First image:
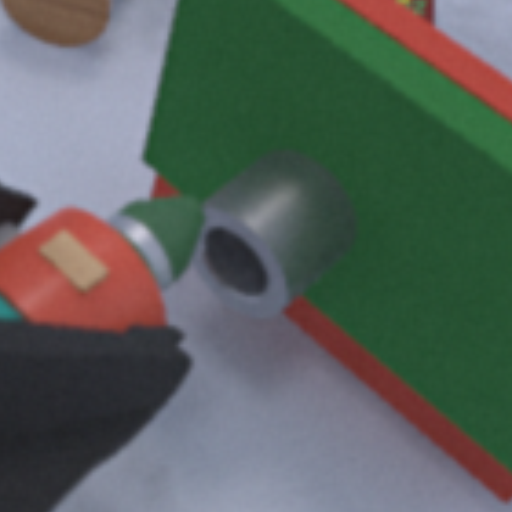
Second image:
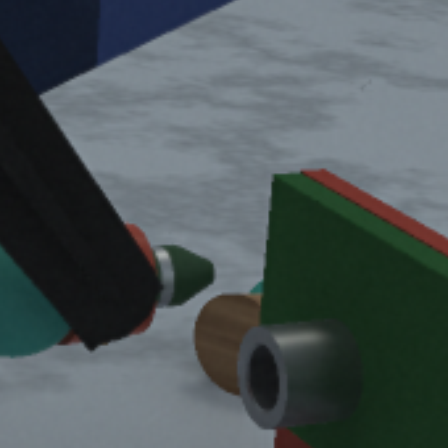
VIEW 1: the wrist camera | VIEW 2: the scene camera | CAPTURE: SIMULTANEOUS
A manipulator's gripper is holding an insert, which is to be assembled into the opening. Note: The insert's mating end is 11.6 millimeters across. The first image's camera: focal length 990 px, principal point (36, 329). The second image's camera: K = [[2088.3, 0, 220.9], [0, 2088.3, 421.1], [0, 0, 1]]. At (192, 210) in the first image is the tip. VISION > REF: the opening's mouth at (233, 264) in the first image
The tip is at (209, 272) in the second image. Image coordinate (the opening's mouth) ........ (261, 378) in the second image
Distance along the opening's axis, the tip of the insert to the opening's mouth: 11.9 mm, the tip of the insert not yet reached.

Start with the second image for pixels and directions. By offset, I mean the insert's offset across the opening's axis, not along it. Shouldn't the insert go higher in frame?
No
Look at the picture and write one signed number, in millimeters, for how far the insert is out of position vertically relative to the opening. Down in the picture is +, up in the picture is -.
-21 mm
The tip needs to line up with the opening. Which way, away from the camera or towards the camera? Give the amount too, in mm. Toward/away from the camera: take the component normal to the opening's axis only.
6 mm away
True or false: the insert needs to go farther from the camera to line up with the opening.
True
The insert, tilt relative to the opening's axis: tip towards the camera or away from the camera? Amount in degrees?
0.3 degrees towards
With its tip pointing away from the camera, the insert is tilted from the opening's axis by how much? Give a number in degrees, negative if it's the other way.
-0.3
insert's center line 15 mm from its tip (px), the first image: (111, 274)
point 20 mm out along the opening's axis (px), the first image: (142, 340)
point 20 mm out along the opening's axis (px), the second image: (170, 388)
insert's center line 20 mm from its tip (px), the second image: (113, 280)
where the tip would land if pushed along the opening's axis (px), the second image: (264, 267)
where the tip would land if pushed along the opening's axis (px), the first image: (252, 162)
